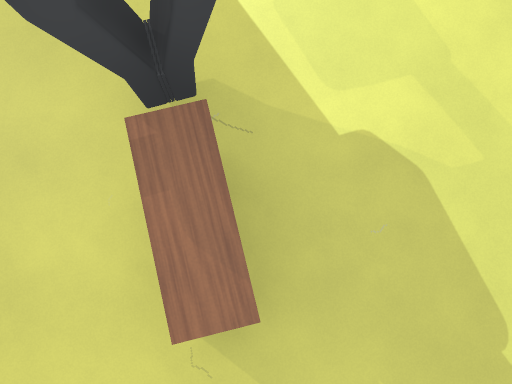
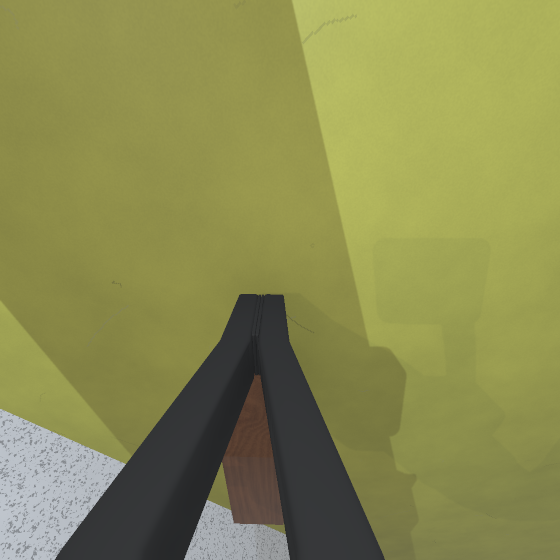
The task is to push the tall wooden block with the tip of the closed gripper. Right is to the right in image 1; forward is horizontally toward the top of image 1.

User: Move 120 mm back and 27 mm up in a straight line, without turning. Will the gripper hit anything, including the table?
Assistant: Yes
